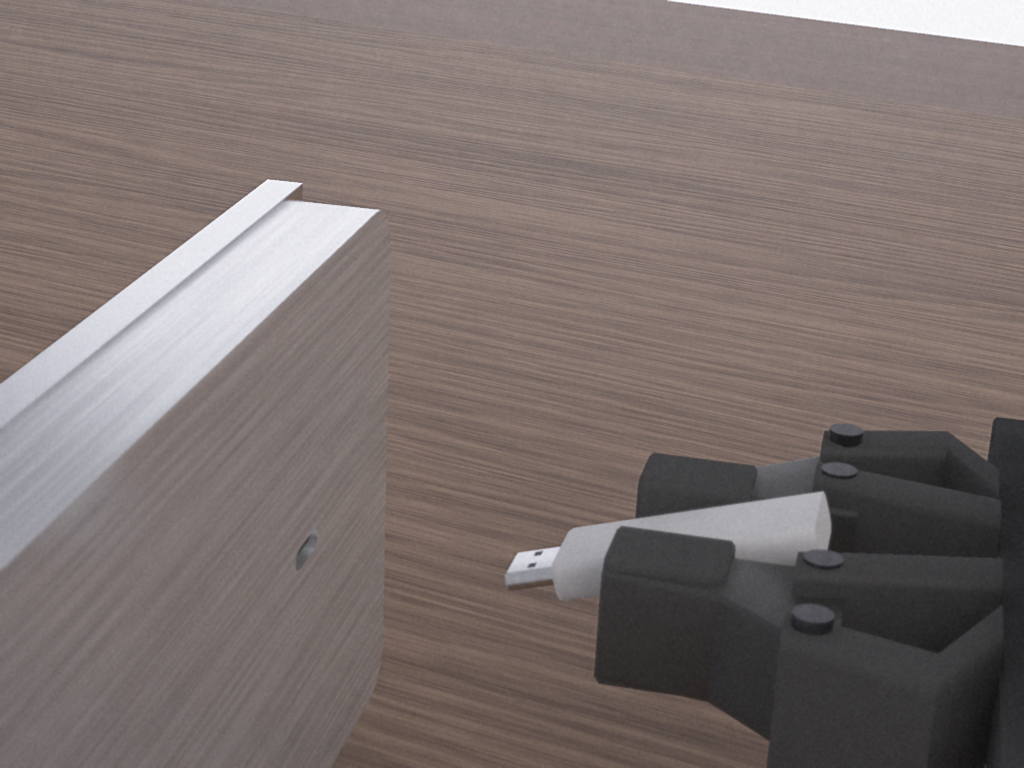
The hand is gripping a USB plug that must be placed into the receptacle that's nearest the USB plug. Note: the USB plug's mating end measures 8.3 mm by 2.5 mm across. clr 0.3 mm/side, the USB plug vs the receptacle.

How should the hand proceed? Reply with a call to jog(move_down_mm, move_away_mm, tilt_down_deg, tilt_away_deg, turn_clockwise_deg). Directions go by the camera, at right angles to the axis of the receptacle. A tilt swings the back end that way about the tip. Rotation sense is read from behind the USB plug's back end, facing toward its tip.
jog(0.9, -0.4, 15, 8, -2)
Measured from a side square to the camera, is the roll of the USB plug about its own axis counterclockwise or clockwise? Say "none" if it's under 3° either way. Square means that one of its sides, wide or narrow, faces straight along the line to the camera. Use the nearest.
counterclockwise
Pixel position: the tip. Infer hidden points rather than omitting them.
(512, 571)
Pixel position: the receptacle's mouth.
(306, 549)
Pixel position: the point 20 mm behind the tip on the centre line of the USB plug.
(664, 550)
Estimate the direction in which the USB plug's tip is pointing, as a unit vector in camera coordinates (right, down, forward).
[-0.94, 0.16, 0.29]
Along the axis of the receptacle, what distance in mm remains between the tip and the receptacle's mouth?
27.2 mm
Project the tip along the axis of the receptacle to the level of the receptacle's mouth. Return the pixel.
(308, 542)
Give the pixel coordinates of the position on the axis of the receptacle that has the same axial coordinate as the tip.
(511, 578)
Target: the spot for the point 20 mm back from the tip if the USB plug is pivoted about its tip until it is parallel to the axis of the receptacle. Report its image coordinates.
(668, 593)
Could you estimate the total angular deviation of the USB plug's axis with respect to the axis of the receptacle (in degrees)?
17°
